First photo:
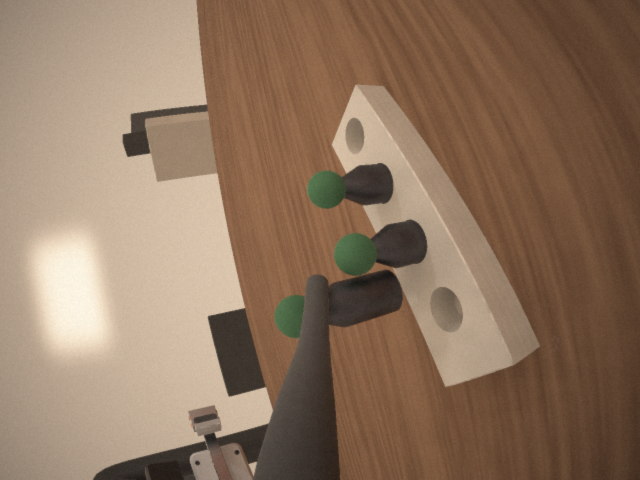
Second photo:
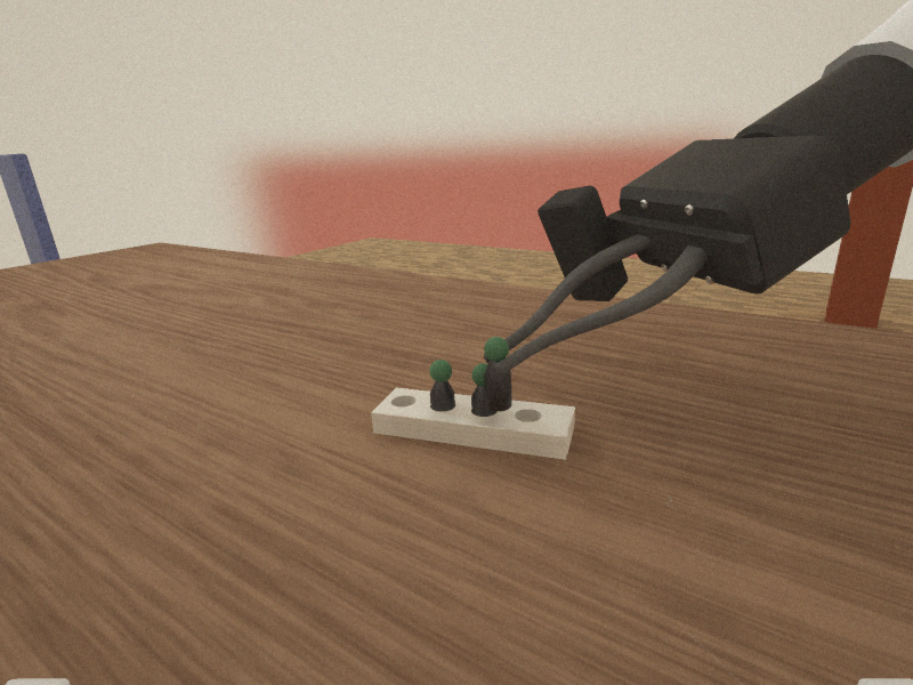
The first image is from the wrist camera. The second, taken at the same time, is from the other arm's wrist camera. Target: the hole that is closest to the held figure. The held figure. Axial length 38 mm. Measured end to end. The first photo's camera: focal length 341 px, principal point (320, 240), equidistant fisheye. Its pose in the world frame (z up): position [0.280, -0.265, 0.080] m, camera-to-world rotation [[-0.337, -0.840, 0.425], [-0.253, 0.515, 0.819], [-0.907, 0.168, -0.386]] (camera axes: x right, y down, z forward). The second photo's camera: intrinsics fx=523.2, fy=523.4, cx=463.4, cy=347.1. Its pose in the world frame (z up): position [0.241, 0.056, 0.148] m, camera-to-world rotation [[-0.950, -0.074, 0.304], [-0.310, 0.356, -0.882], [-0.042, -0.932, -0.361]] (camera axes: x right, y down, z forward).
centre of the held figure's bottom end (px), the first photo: (391, 290)
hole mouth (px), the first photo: (445, 309)
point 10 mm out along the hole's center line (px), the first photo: (420, 319)
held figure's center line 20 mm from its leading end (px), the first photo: (333, 306)
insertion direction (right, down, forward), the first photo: [0.91, -0.17, 0.39]
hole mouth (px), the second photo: (527, 415)
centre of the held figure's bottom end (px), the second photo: (498, 405)
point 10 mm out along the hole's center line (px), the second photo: (528, 398)
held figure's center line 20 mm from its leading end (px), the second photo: (497, 370)
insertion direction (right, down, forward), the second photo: [0.04, 0.93, 0.36]
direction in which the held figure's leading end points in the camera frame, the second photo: [0.06, 0.92, 0.39]
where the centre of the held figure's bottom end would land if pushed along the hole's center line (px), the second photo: (499, 420)
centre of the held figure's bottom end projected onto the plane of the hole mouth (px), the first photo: (413, 283)
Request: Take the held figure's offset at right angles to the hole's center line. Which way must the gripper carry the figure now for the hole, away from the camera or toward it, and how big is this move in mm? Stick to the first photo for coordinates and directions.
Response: Toward the camera, 12 mm.
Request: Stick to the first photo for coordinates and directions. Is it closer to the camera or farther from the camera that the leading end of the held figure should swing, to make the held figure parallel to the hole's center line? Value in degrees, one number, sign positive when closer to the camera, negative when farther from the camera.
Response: -2
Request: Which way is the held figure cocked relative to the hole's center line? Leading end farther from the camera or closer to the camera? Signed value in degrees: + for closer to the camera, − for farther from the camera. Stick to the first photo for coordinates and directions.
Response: 2
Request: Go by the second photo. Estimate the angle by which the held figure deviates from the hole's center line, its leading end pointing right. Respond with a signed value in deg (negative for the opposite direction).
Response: 1
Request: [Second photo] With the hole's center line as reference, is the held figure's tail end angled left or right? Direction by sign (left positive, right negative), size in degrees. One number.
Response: 1
